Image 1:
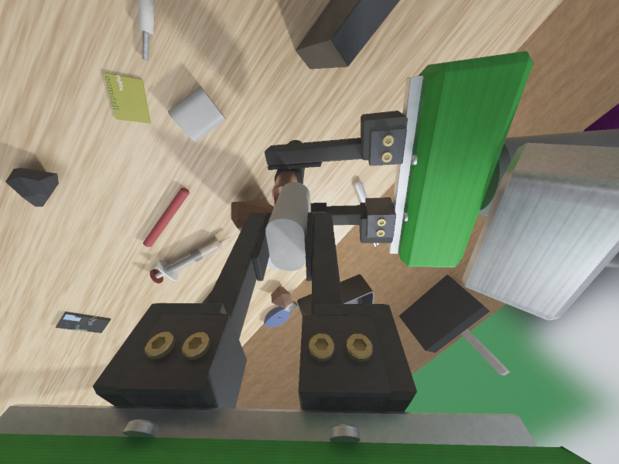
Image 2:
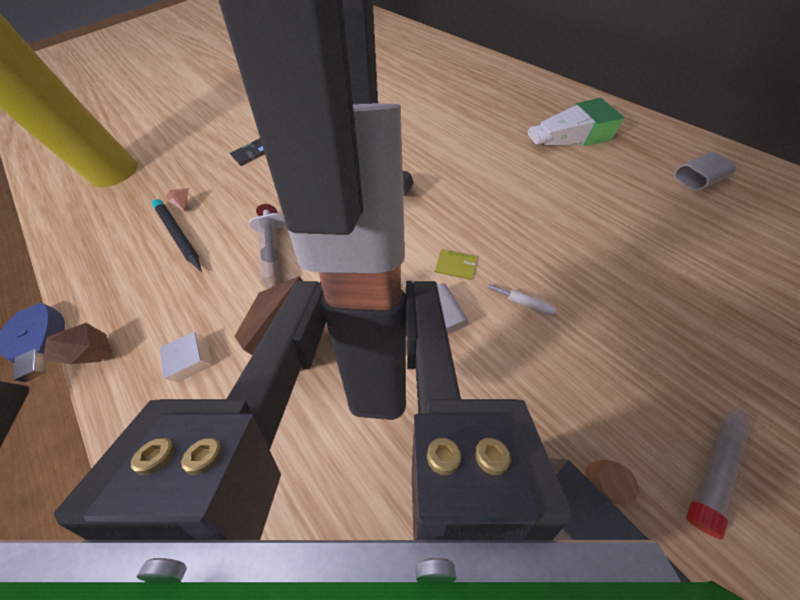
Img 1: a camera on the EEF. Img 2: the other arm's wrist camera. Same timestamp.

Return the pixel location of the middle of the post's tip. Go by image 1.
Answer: (284, 205)
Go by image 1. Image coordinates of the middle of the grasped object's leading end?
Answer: (296, 206)
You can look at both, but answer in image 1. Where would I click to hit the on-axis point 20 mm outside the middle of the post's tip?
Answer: (280, 225)
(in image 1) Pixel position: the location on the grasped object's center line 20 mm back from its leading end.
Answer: (291, 227)
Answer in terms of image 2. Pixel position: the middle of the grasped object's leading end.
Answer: (352, 257)
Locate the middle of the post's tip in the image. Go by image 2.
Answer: (357, 249)
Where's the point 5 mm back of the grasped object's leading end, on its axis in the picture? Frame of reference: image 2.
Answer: (349, 241)
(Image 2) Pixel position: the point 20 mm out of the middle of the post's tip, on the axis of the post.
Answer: (348, 181)
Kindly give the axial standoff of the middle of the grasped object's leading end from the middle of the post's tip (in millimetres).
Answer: 1.5 mm
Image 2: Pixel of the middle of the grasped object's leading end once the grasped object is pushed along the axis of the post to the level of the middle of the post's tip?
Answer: (352, 262)
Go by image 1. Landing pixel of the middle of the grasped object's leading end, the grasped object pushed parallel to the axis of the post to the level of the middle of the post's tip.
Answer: (296, 205)
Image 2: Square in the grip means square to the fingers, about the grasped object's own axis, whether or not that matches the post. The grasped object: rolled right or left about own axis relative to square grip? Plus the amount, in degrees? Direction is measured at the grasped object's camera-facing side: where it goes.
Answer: 0.0°
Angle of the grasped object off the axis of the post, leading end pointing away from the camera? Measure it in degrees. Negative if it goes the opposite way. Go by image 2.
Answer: -3.4
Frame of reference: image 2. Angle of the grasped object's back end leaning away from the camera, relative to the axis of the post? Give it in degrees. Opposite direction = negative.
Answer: 3.4
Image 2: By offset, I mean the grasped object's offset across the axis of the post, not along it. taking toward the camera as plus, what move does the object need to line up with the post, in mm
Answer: -6.4 mm
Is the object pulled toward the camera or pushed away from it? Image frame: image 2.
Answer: pulled
